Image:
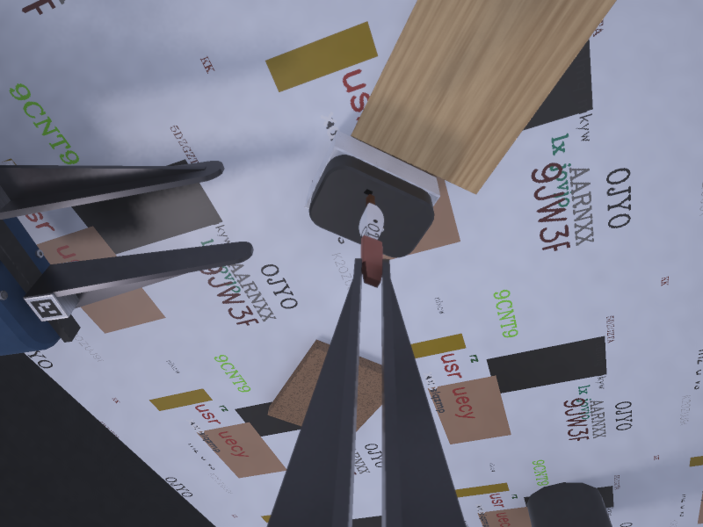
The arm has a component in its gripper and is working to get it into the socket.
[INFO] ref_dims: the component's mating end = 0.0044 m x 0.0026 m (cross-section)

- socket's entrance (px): [368, 192]
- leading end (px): [370, 195]
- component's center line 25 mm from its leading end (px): [371, 219]
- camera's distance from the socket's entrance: 25.3 cm
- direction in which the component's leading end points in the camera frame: [0.03, -0.56, 0.83]
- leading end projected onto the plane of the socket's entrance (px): [371, 188]
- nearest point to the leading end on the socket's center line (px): [368, 200]
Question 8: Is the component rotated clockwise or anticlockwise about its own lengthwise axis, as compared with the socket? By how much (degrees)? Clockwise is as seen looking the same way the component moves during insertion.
Hard to tell from this view: somewhere between 2° clockwise and 30° anticlockwise. I'd look again from closer, or from another side.
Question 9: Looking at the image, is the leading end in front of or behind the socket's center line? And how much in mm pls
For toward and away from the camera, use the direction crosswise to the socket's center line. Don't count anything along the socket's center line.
2.7 mm in front
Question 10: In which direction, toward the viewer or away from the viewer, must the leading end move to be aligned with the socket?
away
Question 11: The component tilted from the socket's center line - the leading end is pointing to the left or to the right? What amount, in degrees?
1° left
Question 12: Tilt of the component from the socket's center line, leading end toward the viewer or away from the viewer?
away
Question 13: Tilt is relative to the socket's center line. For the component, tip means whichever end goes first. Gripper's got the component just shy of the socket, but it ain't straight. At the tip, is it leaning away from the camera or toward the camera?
Away
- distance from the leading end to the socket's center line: 3.0 mm
